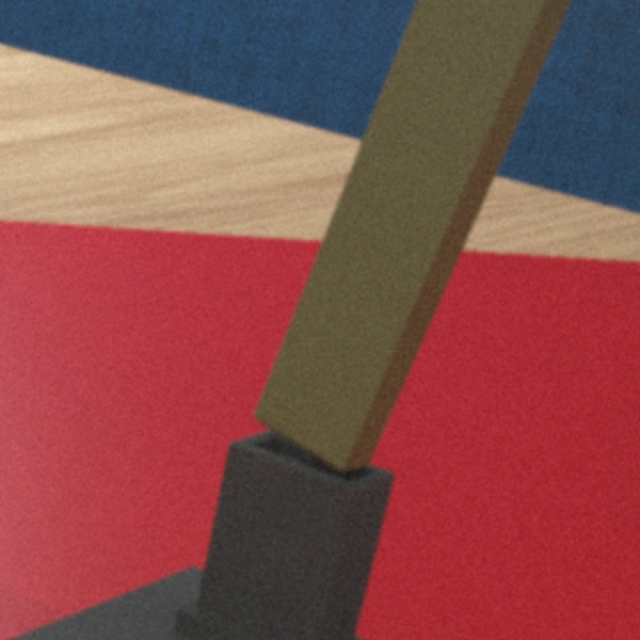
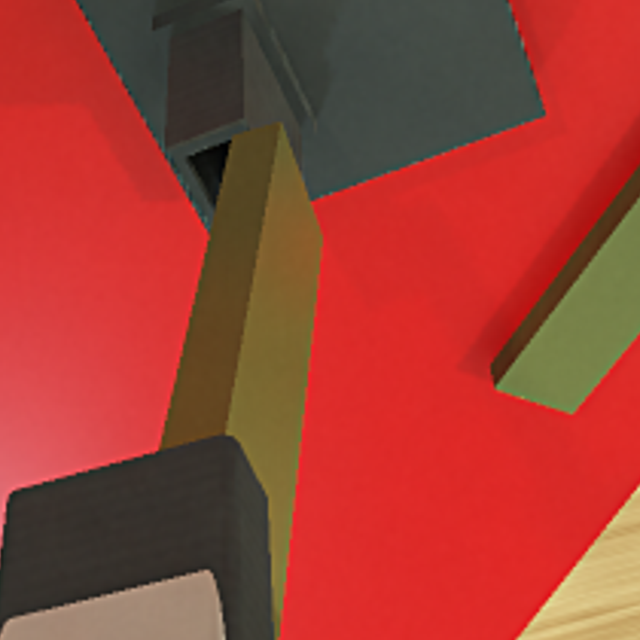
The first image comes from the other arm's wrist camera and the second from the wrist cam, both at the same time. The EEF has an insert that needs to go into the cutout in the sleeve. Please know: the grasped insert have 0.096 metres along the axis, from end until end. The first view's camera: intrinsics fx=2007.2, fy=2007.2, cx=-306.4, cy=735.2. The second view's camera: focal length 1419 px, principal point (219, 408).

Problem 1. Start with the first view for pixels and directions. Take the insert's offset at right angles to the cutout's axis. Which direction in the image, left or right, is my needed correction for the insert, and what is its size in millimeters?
Right, 0.8 mm

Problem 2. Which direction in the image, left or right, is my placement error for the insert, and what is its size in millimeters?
Left, 0.8 mm

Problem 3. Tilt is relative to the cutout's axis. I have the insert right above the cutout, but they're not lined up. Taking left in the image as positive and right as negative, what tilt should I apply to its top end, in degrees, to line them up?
9°

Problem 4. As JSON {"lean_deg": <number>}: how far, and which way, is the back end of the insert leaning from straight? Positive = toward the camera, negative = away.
{"lean_deg": 2}

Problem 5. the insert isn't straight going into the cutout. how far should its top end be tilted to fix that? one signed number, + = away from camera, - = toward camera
+2°

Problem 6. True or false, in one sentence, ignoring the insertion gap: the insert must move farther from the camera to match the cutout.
True, it must move farther from the camera.

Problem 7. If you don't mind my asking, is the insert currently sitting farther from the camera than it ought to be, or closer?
closer
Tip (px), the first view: (308, 444)
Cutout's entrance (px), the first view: (311, 456)
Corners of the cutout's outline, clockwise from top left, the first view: (250, 443), (276, 434), (374, 470), (349, 480)
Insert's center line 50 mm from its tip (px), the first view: (444, 117)
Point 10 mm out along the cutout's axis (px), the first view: (325, 395)
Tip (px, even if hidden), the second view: (279, 184)
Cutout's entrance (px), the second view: (238, 199)
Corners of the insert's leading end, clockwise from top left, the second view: (241, 136), (277, 125), (315, 230), (281, 239)
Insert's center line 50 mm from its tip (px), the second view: (240, 416)
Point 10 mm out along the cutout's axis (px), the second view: (239, 244)
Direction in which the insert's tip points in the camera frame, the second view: [0.11, -0.60, 0.79]
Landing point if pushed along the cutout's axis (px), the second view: (278, 163)
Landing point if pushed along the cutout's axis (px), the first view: (302, 473)

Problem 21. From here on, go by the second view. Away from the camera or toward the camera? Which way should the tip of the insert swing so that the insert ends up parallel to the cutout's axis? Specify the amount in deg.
Toward, 7°

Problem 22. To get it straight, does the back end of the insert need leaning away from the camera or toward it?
Away from the camera
